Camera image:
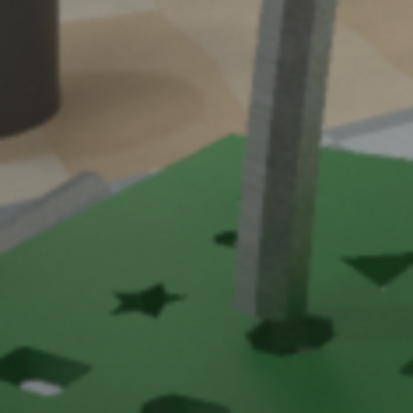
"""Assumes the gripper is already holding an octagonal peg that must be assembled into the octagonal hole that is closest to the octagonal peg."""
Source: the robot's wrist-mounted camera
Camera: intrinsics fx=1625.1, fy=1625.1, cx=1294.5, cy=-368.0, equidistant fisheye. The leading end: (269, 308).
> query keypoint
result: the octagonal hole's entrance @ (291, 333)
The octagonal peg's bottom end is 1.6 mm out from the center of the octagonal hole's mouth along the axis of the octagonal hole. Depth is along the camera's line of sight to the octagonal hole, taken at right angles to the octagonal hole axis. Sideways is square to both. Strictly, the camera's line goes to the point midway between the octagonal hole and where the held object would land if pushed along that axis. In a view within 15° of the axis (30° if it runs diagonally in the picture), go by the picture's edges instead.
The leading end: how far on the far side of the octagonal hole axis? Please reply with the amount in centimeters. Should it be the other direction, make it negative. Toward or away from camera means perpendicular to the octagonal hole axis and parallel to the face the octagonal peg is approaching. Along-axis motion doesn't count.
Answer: 0.23

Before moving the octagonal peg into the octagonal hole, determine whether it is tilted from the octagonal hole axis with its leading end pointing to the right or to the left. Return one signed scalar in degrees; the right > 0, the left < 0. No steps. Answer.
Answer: -15

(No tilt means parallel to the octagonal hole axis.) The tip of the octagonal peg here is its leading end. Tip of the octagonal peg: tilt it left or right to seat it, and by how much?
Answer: Right by 15°

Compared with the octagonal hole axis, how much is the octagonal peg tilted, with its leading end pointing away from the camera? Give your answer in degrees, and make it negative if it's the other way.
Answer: -6

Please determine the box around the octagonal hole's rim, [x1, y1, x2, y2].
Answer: [248, 314, 334, 353]

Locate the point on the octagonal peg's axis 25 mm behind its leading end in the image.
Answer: (296, 21)

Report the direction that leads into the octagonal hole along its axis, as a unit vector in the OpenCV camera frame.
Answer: [0.01, 1.00, 0.04]

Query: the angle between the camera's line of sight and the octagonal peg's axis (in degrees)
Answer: 73 degrees

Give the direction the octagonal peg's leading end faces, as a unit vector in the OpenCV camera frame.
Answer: [-0.13, 0.97, -0.21]

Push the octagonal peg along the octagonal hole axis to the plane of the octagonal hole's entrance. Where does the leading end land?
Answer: (273, 325)

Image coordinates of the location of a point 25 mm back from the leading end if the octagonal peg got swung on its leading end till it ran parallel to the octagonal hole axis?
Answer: (220, 24)

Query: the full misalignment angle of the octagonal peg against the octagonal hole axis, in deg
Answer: 17 degrees
